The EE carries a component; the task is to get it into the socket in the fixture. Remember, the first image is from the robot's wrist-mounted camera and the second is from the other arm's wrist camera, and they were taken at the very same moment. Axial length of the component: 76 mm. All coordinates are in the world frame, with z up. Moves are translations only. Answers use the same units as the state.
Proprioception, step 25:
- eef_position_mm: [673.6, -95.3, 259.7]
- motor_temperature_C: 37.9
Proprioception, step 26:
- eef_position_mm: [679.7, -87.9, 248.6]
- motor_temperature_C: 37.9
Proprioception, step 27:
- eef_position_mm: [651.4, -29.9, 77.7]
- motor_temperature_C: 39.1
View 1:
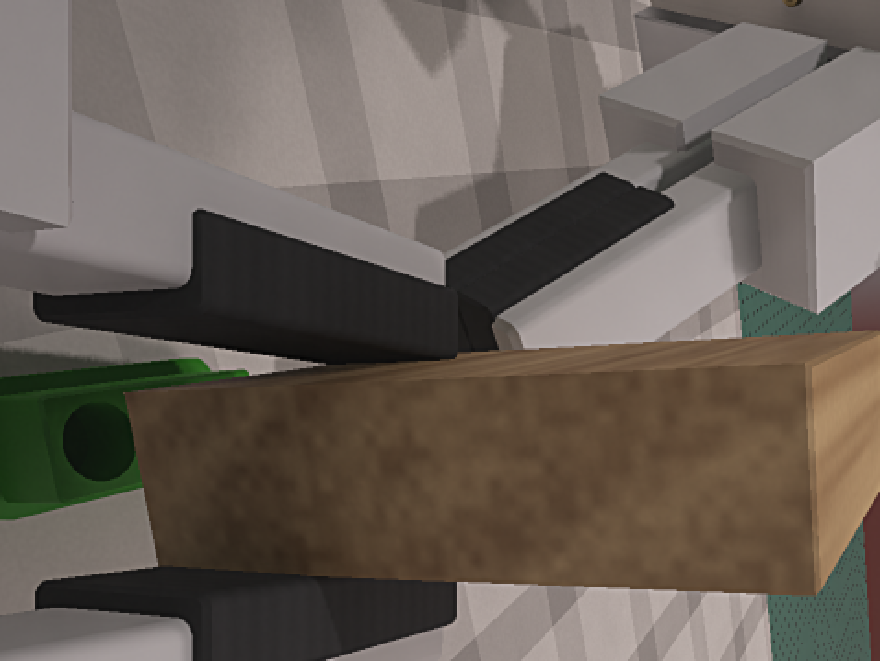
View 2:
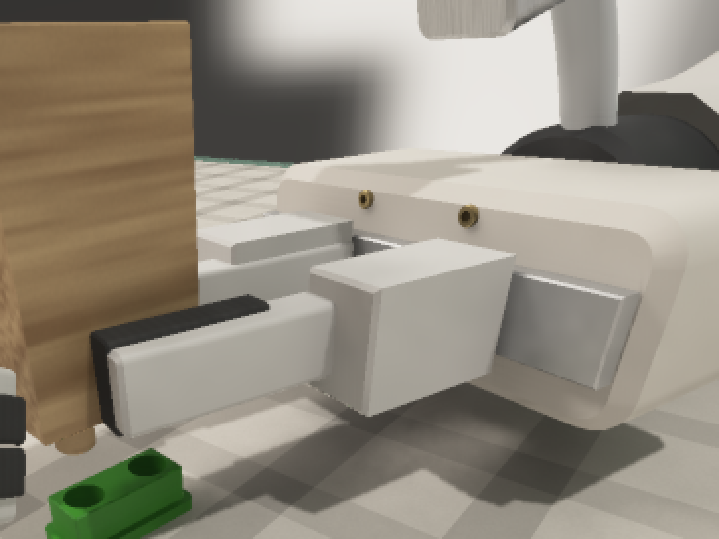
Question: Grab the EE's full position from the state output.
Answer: [651.4, -29.9, 77.7]
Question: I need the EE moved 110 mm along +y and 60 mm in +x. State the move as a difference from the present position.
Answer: [60.0, 110.0, 0.0]
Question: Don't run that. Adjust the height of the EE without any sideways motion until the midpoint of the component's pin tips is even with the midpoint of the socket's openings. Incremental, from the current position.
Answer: [0.0, 0.0, -11.8]
